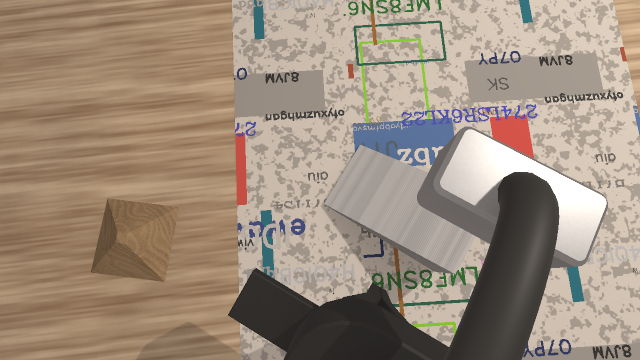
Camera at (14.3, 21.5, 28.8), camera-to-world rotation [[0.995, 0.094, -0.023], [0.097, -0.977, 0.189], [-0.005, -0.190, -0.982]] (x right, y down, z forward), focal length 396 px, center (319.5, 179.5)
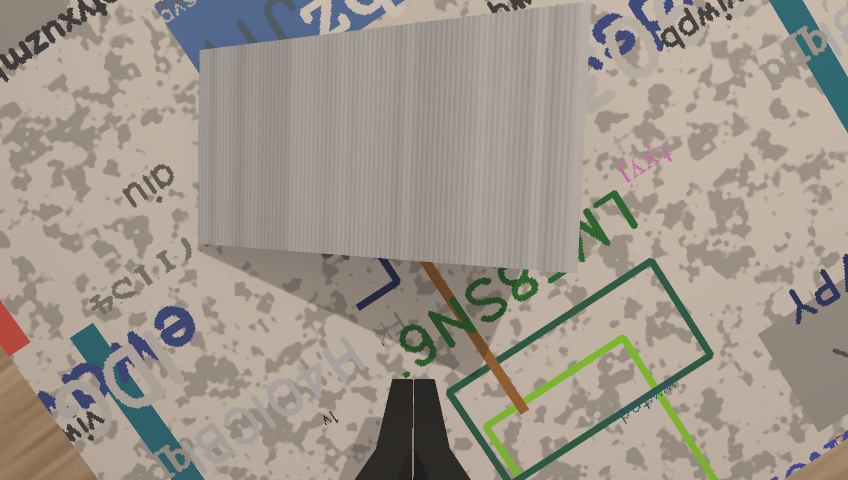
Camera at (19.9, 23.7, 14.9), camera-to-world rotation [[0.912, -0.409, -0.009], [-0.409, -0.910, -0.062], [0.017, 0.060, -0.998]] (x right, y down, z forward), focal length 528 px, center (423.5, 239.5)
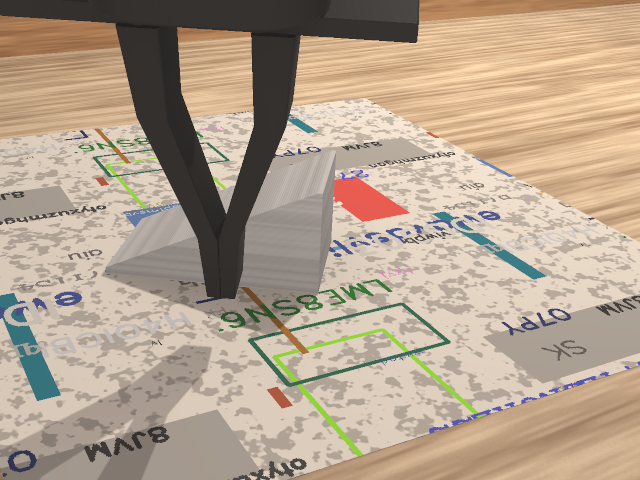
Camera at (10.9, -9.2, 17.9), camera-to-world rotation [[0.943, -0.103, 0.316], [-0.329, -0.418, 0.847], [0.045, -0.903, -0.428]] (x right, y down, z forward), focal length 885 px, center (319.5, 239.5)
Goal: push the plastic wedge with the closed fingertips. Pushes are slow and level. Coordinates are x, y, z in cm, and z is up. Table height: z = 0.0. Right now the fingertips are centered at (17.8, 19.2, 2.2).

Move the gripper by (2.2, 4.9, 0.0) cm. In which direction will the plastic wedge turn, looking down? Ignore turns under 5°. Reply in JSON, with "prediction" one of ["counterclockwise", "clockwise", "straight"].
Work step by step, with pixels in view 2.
The push goes from (413, 410) to (415, 191).
In view 2, it goes mostly up.
The center of mass is at (416, 150).
The push's line passes through the center of mass.
Pushing up, through the center of mass, slides it with almost no turn.
Answer: {"prediction": "straight"}

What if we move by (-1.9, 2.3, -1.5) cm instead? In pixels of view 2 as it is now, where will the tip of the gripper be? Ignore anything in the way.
(313, 341)
